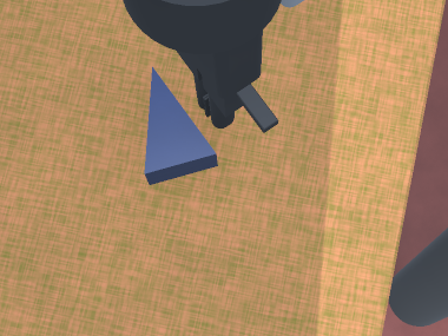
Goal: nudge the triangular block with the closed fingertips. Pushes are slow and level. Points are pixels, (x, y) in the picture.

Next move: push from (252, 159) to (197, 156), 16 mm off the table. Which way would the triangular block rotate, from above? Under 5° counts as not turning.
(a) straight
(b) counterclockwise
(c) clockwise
c

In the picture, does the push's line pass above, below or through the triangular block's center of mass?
Below it

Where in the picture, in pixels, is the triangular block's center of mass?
(172, 137)

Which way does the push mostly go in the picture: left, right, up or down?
left
